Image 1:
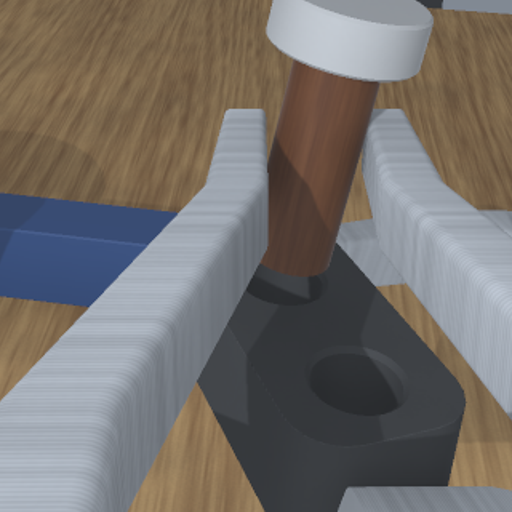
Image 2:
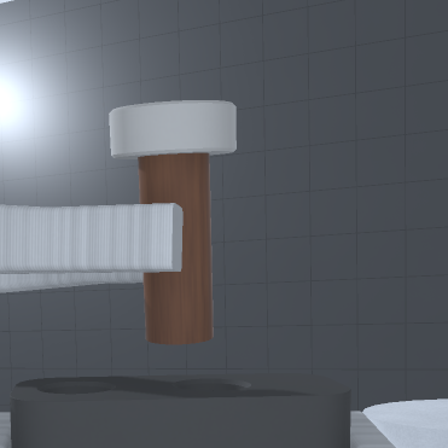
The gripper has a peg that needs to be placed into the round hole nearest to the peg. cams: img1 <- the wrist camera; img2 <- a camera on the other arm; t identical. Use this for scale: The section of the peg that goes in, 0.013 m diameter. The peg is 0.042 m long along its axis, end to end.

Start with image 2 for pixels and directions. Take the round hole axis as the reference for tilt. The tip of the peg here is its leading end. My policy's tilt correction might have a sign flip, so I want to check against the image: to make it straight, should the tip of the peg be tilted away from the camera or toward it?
The tip should be tilted toward the camera.

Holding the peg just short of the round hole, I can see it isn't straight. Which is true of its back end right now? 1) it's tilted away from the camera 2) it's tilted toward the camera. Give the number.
2

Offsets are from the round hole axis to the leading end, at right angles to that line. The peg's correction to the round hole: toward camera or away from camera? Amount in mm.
Toward camera, 2 mm.

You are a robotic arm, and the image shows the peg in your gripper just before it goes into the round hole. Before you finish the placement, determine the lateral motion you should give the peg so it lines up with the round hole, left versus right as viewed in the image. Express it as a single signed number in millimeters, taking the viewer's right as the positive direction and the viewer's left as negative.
+6 mm

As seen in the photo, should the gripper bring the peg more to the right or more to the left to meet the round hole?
It should bring it more to the right.
